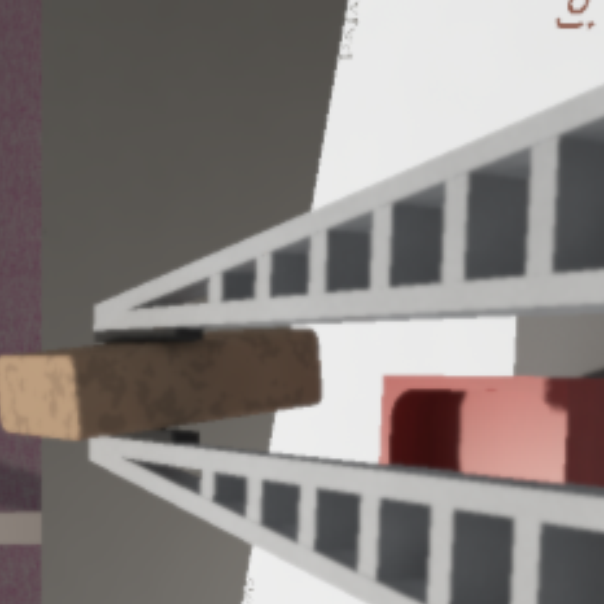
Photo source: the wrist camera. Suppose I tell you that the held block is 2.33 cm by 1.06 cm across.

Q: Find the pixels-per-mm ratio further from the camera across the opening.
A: 5.6
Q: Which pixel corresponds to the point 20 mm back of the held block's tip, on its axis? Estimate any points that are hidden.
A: [146, 381]
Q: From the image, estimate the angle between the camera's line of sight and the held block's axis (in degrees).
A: 53.3
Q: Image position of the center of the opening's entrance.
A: [463, 448]
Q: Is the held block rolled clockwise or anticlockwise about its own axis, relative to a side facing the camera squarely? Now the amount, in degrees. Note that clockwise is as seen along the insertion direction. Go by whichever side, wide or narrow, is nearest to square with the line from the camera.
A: 4.8° clockwise
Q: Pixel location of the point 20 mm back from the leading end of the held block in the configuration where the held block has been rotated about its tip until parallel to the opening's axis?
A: [145, 361]
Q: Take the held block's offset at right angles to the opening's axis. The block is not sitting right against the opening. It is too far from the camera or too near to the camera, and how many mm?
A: Too far from the camera, by 14 mm.
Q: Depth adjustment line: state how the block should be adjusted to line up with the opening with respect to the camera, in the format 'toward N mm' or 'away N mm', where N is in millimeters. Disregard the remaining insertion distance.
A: toward 14 mm
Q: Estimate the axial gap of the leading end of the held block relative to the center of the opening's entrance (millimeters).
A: 23
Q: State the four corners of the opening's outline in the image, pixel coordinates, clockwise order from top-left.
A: [391, 387], [554, 392], [548, 519], [386, 496]
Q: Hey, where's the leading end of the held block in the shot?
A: [268, 366]
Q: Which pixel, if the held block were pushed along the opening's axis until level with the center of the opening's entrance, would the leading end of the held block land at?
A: [395, 371]
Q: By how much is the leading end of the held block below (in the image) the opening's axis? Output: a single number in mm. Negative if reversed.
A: -11
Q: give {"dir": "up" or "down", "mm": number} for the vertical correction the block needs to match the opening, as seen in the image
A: {"dir": "down", "mm": 11}
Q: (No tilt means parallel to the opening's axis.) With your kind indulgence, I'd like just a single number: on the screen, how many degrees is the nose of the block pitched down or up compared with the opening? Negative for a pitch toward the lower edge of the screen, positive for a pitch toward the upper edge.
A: +8.1°
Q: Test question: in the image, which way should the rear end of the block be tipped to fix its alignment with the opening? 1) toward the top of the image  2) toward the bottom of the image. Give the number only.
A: 1
